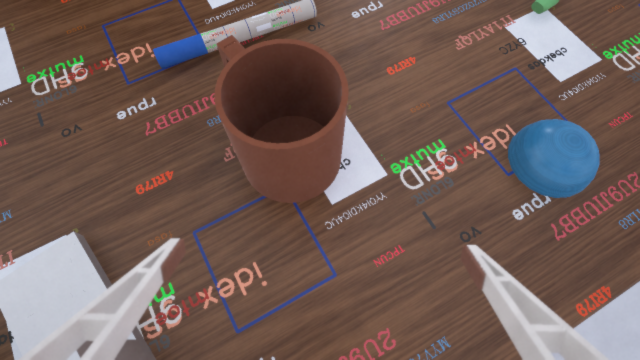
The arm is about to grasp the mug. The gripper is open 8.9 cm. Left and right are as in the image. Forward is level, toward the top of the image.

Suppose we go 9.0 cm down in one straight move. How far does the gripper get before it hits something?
All the way
